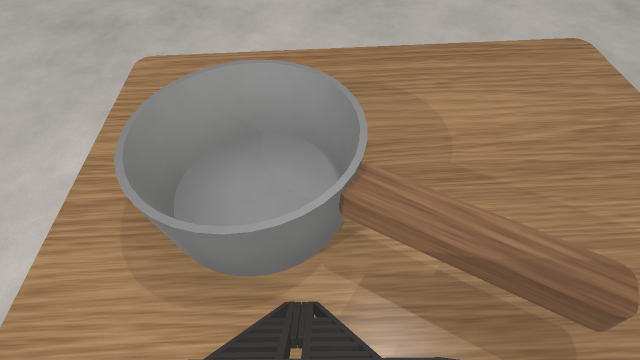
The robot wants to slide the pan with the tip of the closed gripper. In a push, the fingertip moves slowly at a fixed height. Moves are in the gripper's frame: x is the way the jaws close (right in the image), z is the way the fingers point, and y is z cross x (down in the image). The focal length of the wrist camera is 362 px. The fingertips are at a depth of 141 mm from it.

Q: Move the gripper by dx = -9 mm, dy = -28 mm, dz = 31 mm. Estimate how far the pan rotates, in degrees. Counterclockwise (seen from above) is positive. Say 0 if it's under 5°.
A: 0

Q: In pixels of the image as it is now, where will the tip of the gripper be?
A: (284, 217)
